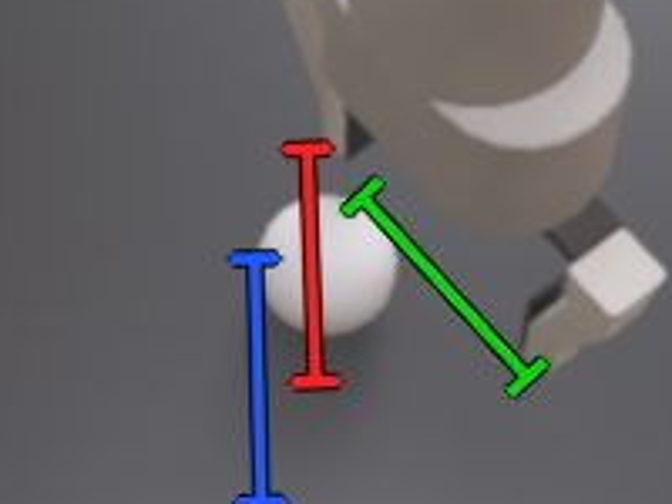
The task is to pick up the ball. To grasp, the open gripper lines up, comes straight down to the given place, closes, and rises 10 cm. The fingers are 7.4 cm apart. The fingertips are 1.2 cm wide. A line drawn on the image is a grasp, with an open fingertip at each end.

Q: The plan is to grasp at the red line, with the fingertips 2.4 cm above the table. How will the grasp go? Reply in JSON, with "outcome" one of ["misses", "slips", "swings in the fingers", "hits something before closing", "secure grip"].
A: {"outcome": "secure grip"}
